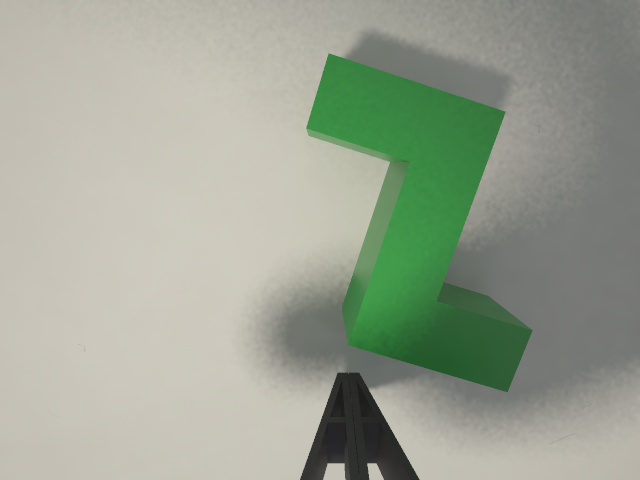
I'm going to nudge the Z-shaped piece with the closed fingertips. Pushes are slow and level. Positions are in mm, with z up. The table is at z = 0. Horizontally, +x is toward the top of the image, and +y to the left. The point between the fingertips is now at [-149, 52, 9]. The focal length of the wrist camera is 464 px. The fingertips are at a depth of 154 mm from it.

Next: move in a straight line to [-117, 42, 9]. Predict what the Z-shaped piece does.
It slides along with almost no turn.

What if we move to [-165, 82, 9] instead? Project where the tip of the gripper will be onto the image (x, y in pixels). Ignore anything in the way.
[260, 436]

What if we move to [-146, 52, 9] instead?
[347, 382]
